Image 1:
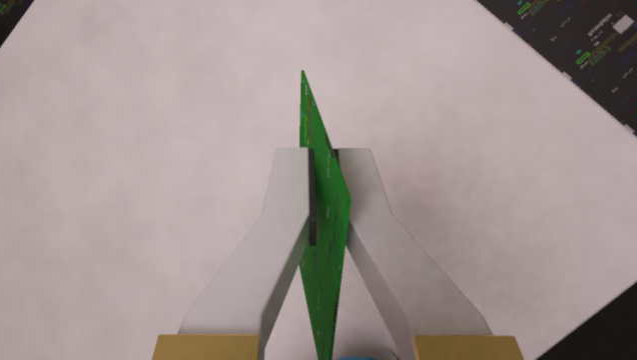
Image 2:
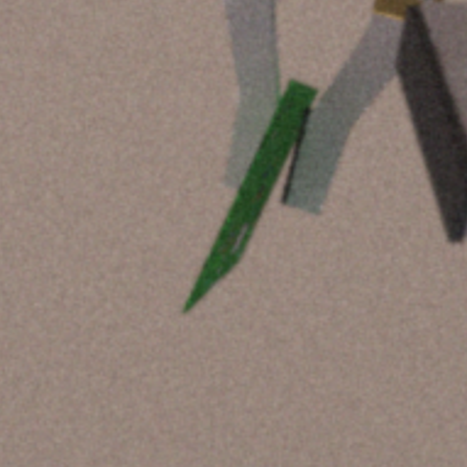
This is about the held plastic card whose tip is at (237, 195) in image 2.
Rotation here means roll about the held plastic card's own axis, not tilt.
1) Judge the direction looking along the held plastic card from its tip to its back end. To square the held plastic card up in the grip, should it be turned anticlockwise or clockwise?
anticlockwise
